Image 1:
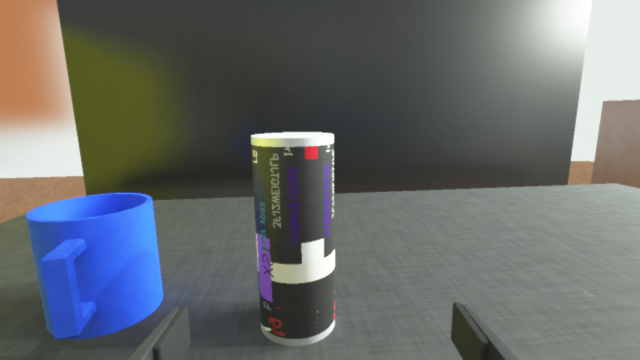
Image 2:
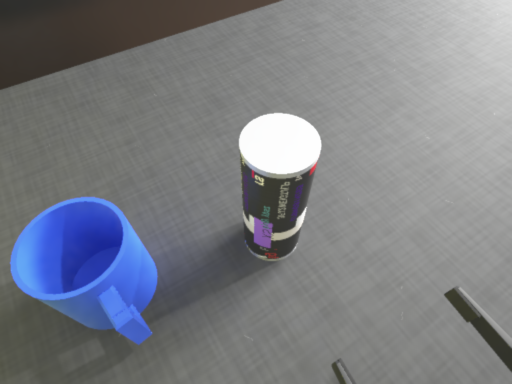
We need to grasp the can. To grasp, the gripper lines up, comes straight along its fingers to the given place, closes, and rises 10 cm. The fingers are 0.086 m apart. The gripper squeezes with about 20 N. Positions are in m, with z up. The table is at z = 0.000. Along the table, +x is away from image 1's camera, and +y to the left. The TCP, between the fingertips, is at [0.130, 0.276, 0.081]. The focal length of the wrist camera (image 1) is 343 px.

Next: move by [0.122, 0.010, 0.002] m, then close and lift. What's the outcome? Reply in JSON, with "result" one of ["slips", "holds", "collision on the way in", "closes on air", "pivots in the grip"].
{"result": "holds"}

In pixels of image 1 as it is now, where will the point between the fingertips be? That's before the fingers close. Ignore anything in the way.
[306, 210]

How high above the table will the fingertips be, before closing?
0.083 m

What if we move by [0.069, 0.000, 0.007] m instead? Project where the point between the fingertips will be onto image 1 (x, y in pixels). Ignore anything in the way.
[320, 229]

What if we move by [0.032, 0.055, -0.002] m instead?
[191, 282]

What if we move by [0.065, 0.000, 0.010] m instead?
[320, 226]

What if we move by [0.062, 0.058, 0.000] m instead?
[206, 250]

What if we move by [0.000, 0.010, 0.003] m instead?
[291, 313]
